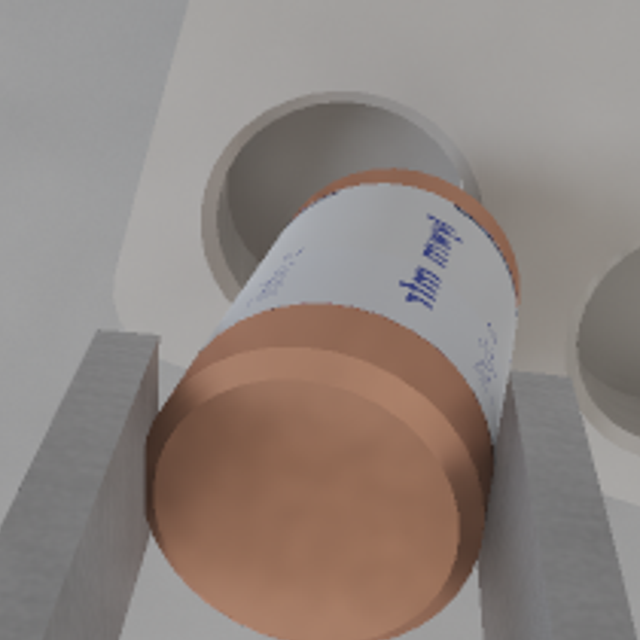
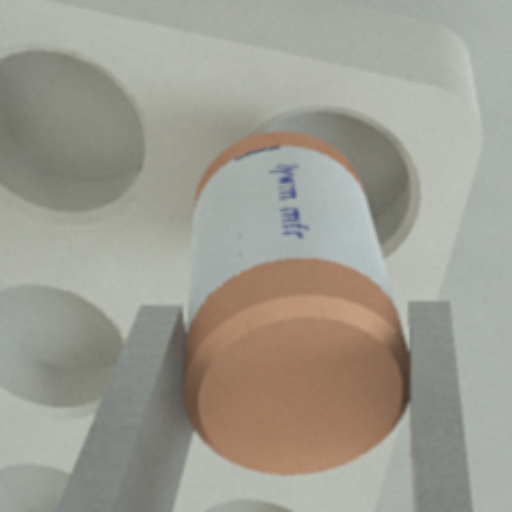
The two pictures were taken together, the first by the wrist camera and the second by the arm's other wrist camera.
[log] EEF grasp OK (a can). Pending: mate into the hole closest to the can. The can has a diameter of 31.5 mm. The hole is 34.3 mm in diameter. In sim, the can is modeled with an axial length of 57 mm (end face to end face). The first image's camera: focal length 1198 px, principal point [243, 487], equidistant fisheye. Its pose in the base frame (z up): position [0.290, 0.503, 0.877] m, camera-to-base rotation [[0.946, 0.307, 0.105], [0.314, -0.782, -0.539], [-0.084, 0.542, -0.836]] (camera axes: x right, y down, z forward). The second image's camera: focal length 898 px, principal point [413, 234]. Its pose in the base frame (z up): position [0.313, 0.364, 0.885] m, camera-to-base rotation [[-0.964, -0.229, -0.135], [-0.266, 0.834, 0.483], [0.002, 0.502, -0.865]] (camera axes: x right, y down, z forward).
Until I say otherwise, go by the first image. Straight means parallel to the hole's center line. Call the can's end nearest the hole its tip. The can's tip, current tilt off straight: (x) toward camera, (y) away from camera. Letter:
y
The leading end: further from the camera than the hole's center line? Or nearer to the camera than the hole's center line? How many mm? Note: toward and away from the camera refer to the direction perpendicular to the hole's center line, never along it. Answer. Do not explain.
Further, 3.9 mm
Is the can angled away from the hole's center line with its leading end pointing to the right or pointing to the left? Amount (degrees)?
Right, 10 degrees
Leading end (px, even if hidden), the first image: [398, 281]
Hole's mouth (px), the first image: [342, 228]
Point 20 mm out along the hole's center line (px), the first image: [340, 287]
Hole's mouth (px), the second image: [325, 194]
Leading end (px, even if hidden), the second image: [280, 203]
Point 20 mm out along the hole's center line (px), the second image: [316, 246]
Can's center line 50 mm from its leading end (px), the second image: [298, 368]
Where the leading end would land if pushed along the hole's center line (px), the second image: [286, 181]
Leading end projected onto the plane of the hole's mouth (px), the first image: [396, 254]
